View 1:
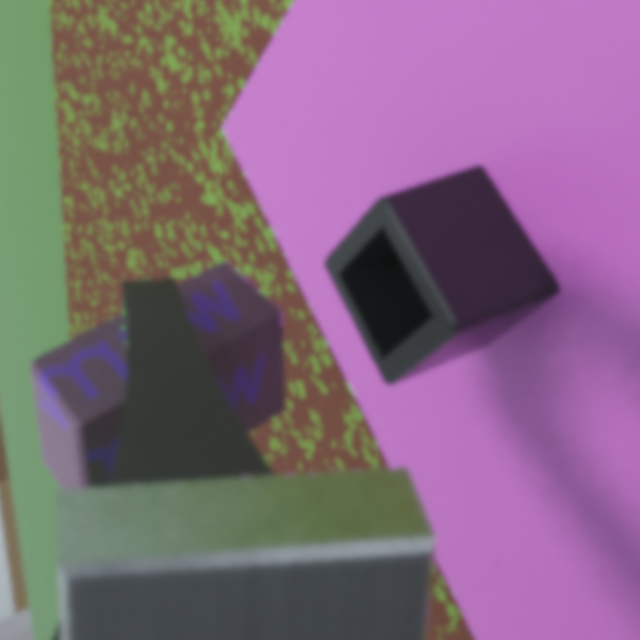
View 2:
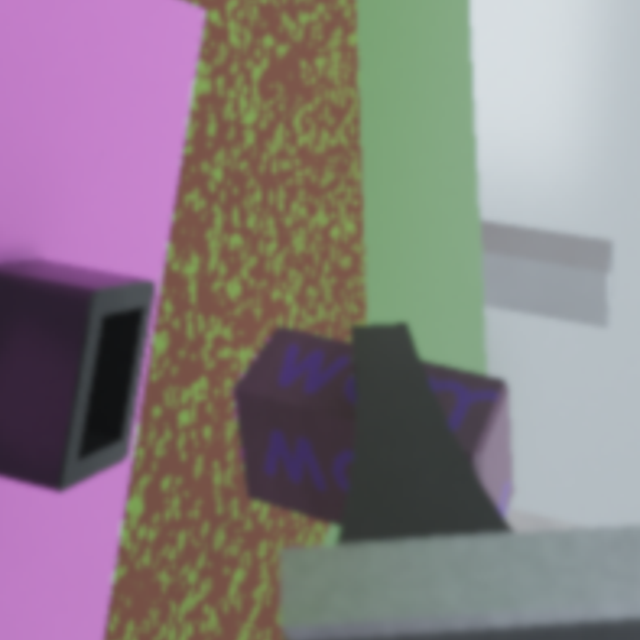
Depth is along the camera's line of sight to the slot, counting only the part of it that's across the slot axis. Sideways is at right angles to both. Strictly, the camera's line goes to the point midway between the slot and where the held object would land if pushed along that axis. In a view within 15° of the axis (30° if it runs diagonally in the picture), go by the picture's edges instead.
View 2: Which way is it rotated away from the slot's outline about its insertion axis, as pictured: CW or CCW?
CCW

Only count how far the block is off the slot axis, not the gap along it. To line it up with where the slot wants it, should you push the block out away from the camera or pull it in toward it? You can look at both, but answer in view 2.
Pull in

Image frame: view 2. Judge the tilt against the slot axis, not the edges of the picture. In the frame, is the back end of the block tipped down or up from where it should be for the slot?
down

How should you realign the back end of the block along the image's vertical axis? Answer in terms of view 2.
Tilt it up

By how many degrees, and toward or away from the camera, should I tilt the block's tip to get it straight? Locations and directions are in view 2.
8 degrees, toward the camera.
